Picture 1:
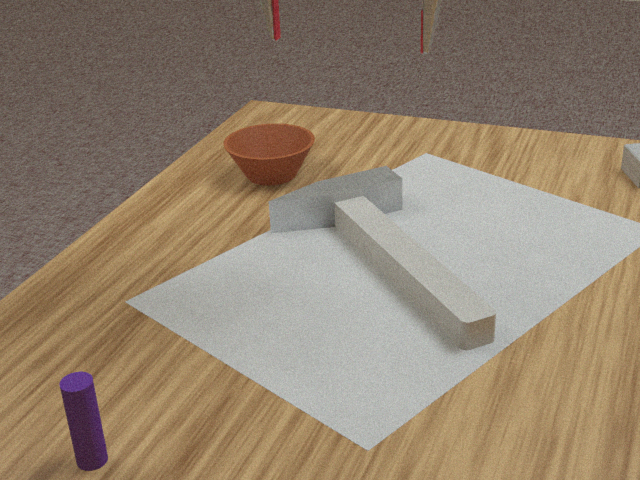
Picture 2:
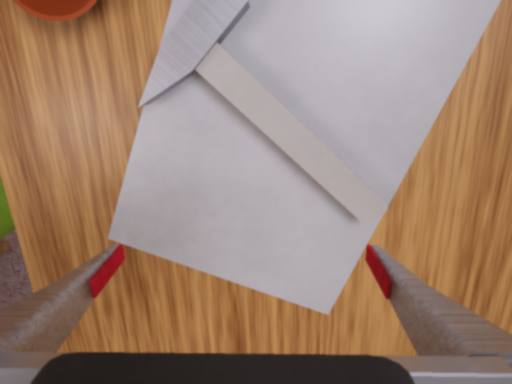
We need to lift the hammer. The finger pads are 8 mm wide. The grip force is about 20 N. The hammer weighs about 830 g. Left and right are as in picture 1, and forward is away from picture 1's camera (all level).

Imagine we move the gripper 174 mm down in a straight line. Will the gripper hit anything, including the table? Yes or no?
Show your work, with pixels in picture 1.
Path of the gripper's tip: [348, 45] to [354, 259]
Height above the table: 192 mm to 18 mm
After 170 mm, a finger hits the hammer at [420, 268].
Answer: Yes
